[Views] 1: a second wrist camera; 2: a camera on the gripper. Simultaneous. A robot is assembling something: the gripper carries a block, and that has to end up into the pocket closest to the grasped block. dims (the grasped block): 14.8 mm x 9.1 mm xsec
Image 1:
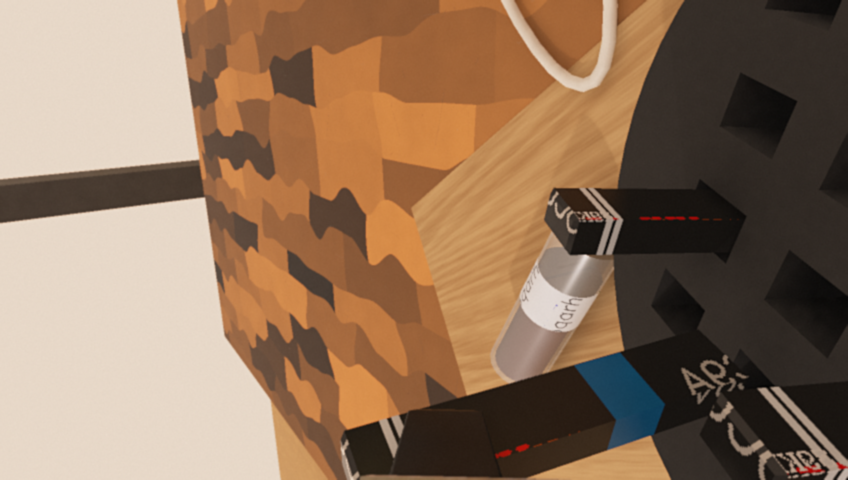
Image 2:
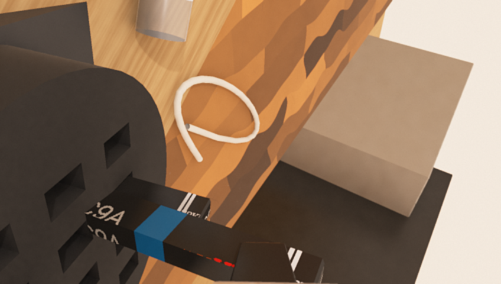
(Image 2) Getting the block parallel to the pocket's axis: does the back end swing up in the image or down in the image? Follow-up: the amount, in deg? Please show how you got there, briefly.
Leading end at (100, 210)
50 mm back along its center line: (221, 253)
If it were straight, that would be at (230, 247)
The difference has a component of 7.0 px down in the image
At about 3.12 px/mm, that's 7.0 / 3.12 = 2.2 mm
Its back end leans asin(2.2 / 50) = 3° that way, so its leading end points up in the image
Answer: 3 degrees up
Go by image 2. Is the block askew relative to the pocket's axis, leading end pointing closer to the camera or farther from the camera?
Farther
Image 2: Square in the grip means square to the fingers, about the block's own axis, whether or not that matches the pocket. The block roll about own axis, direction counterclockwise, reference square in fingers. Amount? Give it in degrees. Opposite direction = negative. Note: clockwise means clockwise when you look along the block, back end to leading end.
-3
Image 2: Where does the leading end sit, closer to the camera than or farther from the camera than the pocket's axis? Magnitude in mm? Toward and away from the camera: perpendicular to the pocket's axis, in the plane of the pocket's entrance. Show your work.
Image 2: leading end at (100, 210), pocket at (66, 191)
Image 1: leading end at (719, 366), pocket at (755, 398)
Let g be the gap along the axis, d the offset away from image 2's camera, and s the offset downward in image 2
s ≈ 2.8 mm
In image 2 it looks 12.9 mm out along the axis: 0.85 g + 0.53 d - 0.01 s = 12.9
In image 1 it looks -7.4 mm across the axis (down is positive): -0.99 d + 0.14 s = -7.4
Solving: g = 10.3 mm, d = 7.9 mm
Answer: 7.9 mm farther
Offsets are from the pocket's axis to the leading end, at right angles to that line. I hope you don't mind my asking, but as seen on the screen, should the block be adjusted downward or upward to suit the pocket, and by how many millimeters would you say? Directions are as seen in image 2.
Upward, 2.8 mm
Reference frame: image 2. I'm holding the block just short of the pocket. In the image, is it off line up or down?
down
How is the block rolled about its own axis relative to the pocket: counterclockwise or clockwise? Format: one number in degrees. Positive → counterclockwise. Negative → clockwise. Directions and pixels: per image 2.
-2
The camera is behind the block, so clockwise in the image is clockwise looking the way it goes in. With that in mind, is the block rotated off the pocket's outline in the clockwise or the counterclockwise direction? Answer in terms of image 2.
It's rotated off in the clockwise direction.
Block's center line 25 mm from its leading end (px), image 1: (622, 396)
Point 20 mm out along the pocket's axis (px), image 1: (676, 405)
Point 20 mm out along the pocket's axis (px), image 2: (118, 206)
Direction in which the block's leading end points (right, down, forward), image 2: [-0.92, -0.22, 0.33]
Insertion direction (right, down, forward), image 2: [-0.96, -0.24, 0.15]
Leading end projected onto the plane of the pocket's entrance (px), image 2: (75, 202)
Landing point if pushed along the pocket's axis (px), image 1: (759, 363)
